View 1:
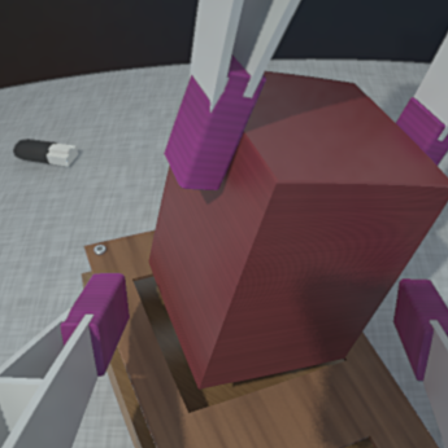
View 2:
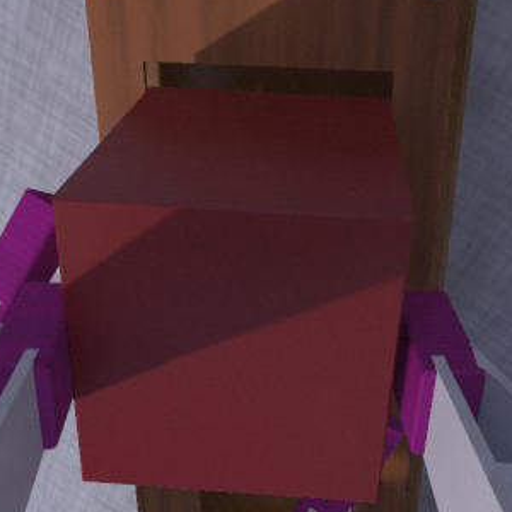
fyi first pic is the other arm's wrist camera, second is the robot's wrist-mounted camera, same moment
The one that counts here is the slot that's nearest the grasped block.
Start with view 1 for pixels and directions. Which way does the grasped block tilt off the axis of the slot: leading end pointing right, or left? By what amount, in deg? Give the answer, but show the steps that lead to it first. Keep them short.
Leading end at (244, 310)
50 mm back along its center line: (291, 198)
If it were straight, that would be at (268, 199)
The difference has a component of 22.2 px right
At about 3.51 px/mm, that's 22.2 / 3.51 = 6.3 mm
Its rear end leans asin(6.3 / 50) = 7° that way, so its leading end points left
Answer: Left, 7°

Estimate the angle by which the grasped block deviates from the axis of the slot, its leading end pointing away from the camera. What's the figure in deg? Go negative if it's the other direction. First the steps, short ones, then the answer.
Leading end at (244, 310)
50 mm back along its center line: (291, 198)
If it were straight, that would be at (268, 199)
The difference has a component of 7.3 px farther from the camera
At about 2.12 px/mm, that's 7.3 / 2.12 = 3.4 mm
Its rear end leans asin(3.4 / 50) = 4° that way, so its leading end points closer to the camera
Answer: -4

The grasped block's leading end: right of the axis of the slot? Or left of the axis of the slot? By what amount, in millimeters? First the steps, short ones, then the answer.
Leading end at (244, 310), slot at (236, 318)
Gap along the axis ≈ 6.0 mm
Pushed straight in, it lands at (242, 321)
Its miss has a component of 6.5 px right
Scale that way ≈ 2.78 px/mm
Offset = 6.5 / 2.78 = 2.3 mm
Answer: Right, 2.3 mm

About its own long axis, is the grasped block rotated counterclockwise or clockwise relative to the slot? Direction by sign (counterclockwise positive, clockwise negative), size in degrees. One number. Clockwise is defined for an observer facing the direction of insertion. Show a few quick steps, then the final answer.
Across its leading end, its midline runs from (170, 321) to (309, 301)
Matched to the slot, that would run from (171, 323) to (308, 299)
So it's rolled about 2° clockwise
Answer: -2

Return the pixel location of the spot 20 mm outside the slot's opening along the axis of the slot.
(243, 281)

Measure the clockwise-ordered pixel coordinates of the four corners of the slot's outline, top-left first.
(131, 278), (273, 246), (347, 360), (188, 413)

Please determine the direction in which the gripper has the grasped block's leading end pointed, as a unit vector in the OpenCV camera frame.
[-0.32, 0.62, 0.72]

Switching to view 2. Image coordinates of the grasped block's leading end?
(266, 206)

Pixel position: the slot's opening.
(265, 191)

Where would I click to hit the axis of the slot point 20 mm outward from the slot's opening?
(246, 218)

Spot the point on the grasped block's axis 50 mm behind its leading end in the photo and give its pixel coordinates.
(246, 294)

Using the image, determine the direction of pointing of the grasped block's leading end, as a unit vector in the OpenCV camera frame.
[0.07, -0.52, 0.85]

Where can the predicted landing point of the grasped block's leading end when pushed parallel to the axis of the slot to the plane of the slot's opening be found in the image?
(271, 199)

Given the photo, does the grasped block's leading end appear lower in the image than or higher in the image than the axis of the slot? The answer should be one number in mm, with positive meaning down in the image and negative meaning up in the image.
1.9
